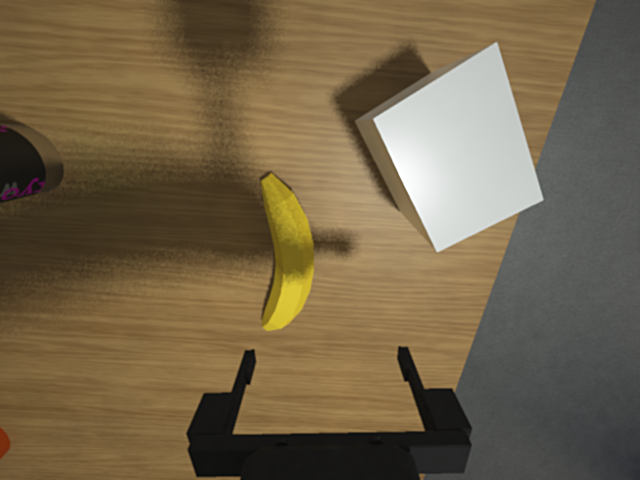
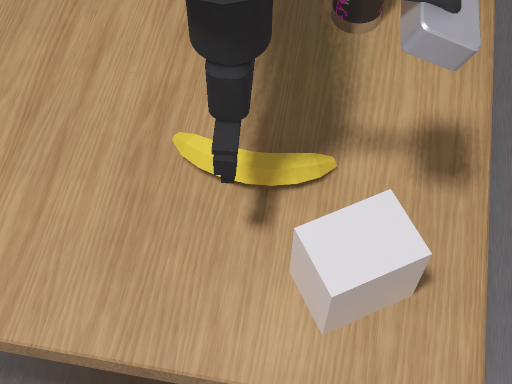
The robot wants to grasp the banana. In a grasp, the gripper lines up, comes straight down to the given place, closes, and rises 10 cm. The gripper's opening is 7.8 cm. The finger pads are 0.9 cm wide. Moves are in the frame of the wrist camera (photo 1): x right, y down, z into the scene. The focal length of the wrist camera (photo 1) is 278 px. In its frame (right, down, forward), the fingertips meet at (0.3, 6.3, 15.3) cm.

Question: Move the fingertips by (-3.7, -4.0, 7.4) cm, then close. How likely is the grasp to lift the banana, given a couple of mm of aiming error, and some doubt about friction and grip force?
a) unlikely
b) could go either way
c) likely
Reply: b

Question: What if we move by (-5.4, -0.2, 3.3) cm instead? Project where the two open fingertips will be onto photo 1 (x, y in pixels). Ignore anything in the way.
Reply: (185, 331) and (301, 328)

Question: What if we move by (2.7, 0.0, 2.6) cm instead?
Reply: (306, 338) and (427, 336)

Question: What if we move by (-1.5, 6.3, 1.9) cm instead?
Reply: (238, 444) and (364, 442)

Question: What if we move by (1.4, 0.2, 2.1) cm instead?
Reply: (286, 344) and (410, 341)

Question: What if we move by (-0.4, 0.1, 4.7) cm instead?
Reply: (264, 329) and (372, 327)

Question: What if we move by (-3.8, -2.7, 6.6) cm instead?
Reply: (226, 285) and (325, 283)

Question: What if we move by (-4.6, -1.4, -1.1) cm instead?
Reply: (162, 336) and (313, 332)

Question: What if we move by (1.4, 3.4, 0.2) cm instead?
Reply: (280, 414) and (420, 411)
